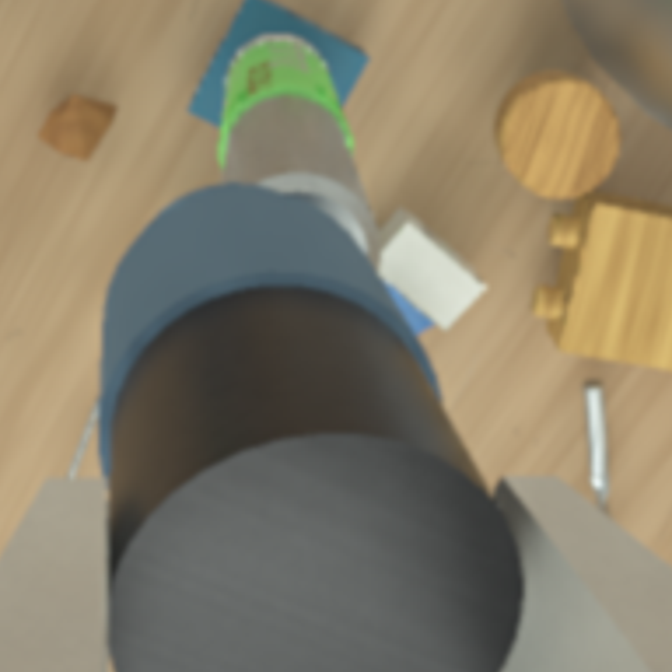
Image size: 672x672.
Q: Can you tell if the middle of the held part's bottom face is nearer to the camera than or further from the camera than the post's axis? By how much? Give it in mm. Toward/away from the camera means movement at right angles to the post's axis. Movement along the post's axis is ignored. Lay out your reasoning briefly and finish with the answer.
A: Leading end at [233, 288], post at [298, 258]
Gap along the axis ≈ 10.6 mm
Pushed straight on, it lands at [235, 262]
Its miss has a component of 2.2 px further from the camera
Scale that way ≈ 7.11 px/mm
Offset = 2.2 / 7.11 = 0.3 mm
So: 0.3 mm further
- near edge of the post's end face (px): [297, 191]
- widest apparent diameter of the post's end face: 138 px
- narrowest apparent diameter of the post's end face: 131 px
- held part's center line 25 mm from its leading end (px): [254, 365]
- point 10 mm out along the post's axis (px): [301, 283]
